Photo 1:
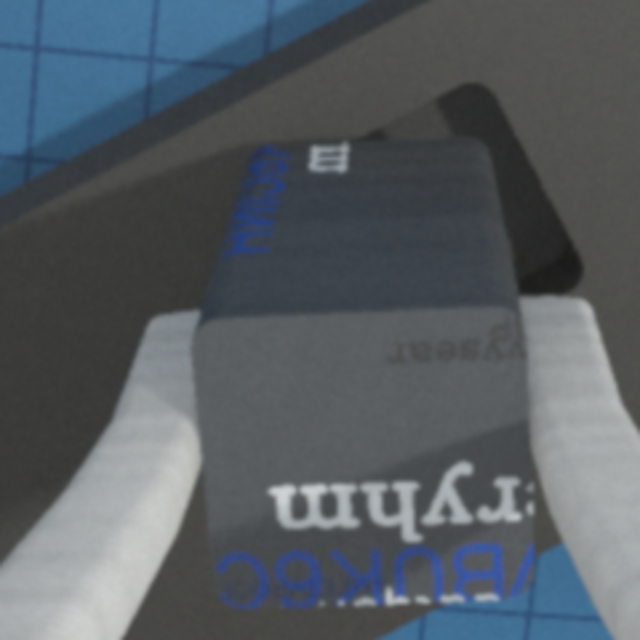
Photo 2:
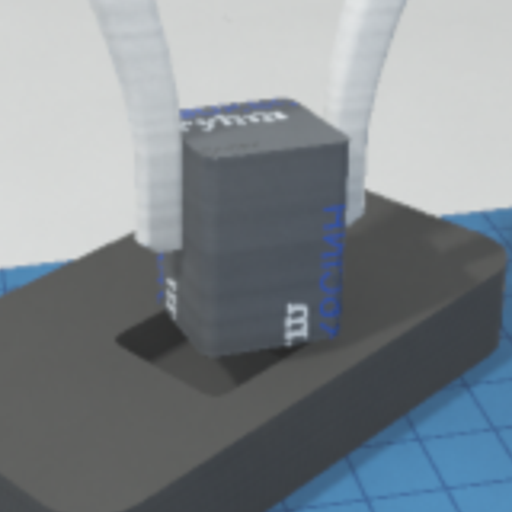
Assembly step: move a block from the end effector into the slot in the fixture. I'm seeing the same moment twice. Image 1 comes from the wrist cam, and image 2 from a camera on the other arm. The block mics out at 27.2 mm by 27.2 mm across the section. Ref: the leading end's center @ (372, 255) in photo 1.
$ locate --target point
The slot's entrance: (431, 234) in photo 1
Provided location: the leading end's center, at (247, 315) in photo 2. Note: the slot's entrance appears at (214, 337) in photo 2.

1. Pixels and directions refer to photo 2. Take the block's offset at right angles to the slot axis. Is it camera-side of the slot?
No.

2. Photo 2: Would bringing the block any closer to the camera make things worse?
No

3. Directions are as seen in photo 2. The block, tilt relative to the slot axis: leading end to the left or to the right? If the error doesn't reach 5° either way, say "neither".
neither

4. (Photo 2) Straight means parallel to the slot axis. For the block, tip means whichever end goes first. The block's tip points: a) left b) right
a

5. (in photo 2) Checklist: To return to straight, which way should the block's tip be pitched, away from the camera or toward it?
The tip should be pitched 6° away from the camera.

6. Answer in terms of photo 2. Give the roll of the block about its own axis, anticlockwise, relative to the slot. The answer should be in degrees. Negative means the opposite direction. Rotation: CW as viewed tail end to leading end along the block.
-25

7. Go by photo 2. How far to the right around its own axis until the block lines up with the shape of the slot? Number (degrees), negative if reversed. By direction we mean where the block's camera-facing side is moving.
25

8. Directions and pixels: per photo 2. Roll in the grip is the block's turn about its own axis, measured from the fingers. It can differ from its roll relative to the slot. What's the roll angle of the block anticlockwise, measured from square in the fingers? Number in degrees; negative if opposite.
0
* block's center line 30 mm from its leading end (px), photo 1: (367, 412)
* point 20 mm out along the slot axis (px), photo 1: (450, 306)
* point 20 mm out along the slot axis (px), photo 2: (211, 243)
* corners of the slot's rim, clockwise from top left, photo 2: (108, 339), (213, 282), (322, 335), (215, 400)
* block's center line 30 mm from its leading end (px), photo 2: (249, 163)
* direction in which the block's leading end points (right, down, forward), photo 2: [0.02, 0.93, 0.37]
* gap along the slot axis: 3 mm
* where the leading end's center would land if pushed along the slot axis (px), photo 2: (247, 327)
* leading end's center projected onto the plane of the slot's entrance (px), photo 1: (371, 246)
